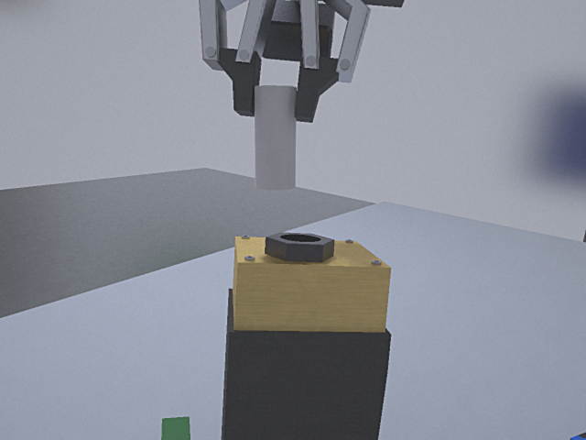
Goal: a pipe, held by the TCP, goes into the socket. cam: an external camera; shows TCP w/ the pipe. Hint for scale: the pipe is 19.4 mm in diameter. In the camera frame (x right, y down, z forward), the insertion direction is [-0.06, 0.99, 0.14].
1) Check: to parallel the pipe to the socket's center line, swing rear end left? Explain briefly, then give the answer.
Tip at (275, 186)
30 mm back along its center line: (275, 123)
If it were straight, that would be at (279, 123)
The difference has a component of 3.5 px left
At about 2.13 px/mm, that's 3.5 / 2.13 = 1.6 mm
Its rear end leans asin(1.6 / 30) = 3° that way, so its tip points right
Final answer: No
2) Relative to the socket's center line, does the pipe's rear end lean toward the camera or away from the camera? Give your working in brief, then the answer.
If it were straight, the pipe would be seen about 86° from end-on
It's seen about 80° from end-on
Its rear end leans 86 - 80 = 6° toward the camera, so its tip points away from the camera
Final answer: Toward
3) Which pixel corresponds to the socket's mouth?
(300, 238)
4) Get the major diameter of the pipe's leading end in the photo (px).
40 px
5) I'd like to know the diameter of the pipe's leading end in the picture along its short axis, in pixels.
7 px
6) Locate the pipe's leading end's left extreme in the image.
(255, 186)
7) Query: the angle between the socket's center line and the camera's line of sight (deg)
80°
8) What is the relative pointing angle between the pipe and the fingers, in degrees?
11°
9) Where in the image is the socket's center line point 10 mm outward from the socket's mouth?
(301, 217)
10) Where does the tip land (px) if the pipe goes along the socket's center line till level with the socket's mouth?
(272, 235)
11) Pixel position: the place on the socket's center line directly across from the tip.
(303, 188)
